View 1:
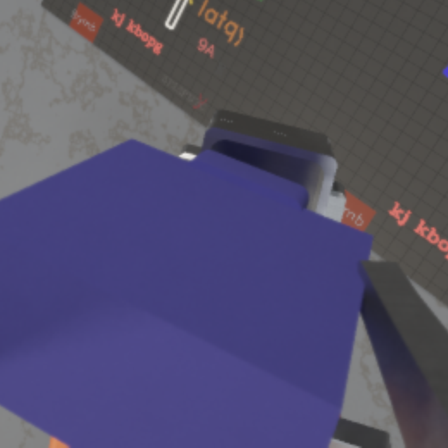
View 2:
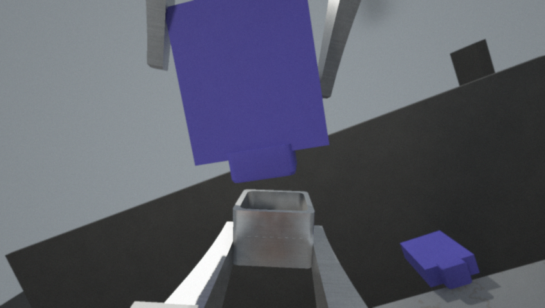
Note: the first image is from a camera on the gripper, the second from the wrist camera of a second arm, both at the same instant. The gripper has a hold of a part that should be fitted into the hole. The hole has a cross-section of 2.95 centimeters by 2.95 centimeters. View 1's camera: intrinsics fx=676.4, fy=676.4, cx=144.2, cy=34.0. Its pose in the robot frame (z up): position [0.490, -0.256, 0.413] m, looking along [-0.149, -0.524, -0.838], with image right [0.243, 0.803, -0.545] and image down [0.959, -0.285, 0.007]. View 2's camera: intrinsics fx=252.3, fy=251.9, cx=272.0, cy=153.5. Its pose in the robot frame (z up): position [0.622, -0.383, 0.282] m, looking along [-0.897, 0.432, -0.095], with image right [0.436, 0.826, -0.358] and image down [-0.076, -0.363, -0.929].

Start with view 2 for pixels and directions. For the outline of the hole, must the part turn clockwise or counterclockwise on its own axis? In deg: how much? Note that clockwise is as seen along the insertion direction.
counterclockwise, 4°

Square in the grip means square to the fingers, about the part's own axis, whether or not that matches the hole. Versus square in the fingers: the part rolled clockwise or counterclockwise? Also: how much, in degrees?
clockwise, 15°

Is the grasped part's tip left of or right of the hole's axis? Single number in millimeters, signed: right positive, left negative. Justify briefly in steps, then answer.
Tip at (267, 173), hole at (274, 199)
Gap along the axis ≈ 12.7 mm
Pushed straight in, it lands at (266, 199)
Its miss has a component of 7.8 px left
Scale that way ≈ 2.1 px/mm
Offset = 7.8 / 2.1 = 3.7 mm
So: -3.7

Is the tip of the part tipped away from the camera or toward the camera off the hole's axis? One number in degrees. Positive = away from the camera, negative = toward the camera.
-1

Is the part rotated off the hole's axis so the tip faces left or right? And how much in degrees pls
right, 11°

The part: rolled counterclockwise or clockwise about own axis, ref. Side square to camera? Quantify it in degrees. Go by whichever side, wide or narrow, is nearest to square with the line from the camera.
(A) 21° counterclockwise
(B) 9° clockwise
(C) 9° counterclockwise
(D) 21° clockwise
B
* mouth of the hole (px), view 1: (256, 204)
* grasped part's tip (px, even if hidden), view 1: (240, 219)
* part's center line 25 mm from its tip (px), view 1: (211, 254)
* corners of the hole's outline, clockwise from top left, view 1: (213, 136), (327, 164), (300, 272), (189, 241)
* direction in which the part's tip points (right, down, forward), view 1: [0.37, -0.04, 0.93]
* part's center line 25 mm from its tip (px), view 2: (258, 120)
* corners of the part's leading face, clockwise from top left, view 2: (232, 183), (246, 172), (296, 164), (294, 174)
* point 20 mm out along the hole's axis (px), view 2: (275, 158)
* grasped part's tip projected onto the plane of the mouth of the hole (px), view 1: (242, 201)

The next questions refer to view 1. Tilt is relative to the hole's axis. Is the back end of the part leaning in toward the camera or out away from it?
toward

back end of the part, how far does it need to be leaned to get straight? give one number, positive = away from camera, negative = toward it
+2°

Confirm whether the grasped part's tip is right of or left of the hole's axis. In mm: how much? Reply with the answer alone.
left, 3.7 mm

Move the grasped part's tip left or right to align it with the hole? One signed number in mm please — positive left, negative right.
-3.7
